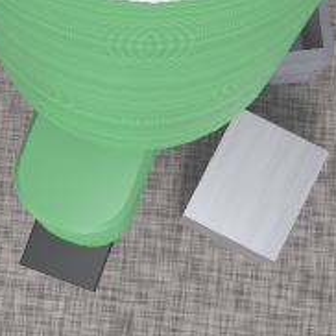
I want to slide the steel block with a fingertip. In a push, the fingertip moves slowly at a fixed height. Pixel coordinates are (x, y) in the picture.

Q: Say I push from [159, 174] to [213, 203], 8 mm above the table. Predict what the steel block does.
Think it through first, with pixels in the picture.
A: In the picture, it goes mostly right.
The center of mass is at [250, 188].
The push's line passes below the center of mass.
Pushing right, below the center of mass, turns it counterclockwise.
Answer: It slides, and turns counterclockwise by about 15° (seen from above).
